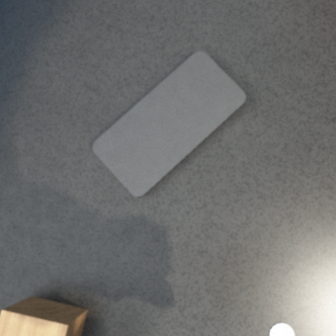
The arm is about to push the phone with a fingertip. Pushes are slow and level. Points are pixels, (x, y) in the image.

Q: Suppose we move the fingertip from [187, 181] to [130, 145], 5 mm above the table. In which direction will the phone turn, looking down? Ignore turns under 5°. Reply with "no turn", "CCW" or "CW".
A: CW
